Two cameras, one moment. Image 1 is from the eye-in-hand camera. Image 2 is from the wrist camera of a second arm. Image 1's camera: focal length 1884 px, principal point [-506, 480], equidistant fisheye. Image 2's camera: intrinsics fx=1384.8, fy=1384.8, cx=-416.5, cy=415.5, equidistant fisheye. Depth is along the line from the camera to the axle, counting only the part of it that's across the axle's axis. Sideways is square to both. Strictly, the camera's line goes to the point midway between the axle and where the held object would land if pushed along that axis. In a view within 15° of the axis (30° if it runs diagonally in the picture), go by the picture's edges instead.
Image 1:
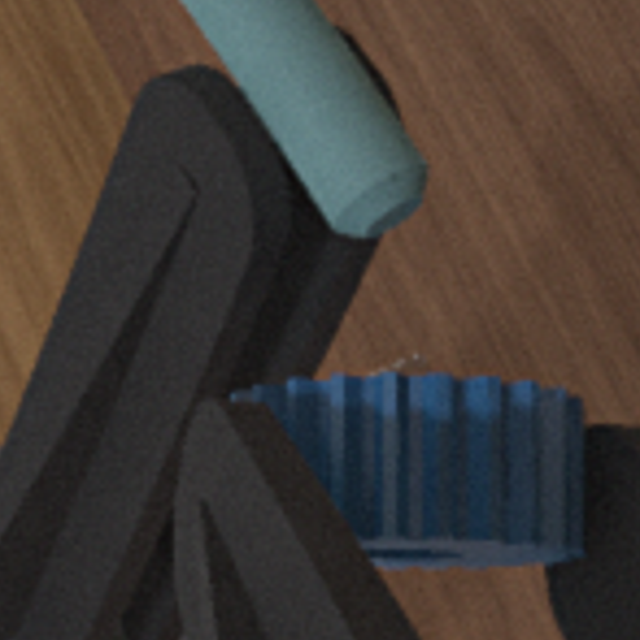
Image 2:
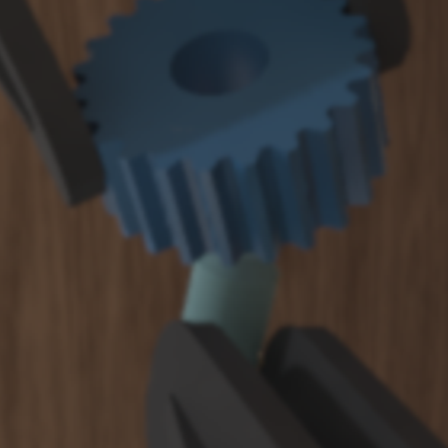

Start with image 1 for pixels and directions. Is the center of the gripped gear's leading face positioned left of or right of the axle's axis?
Left
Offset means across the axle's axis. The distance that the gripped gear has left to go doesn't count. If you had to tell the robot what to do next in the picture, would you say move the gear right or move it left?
I'd say move it right.
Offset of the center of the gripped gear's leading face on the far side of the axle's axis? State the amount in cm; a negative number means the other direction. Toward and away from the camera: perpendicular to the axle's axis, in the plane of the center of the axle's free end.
+0.3
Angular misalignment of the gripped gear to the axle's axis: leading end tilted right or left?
Right
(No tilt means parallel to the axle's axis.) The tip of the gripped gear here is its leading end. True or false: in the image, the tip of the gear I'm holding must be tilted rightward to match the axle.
False
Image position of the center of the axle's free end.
[394, 217]
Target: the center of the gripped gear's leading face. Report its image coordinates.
[405, 404]
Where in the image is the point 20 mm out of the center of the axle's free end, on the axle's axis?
[531, 440]
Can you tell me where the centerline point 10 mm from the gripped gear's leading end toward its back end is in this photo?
[404, 535]
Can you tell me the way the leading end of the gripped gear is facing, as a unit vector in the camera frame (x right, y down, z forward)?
[0.06, -0.99, 0.10]
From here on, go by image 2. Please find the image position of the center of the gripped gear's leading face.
[242, 156]
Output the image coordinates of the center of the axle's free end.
[241, 248]
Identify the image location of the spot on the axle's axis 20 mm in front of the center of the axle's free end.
[275, 61]
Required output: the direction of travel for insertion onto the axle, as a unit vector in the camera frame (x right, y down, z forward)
[0.02, 0.85, 0.53]
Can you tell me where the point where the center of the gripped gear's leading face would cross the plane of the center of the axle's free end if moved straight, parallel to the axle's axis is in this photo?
[220, 273]
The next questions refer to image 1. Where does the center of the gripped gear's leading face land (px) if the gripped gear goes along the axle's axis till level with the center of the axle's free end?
[325, 273]
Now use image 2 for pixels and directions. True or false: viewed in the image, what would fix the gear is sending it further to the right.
True
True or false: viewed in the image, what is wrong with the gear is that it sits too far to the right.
False
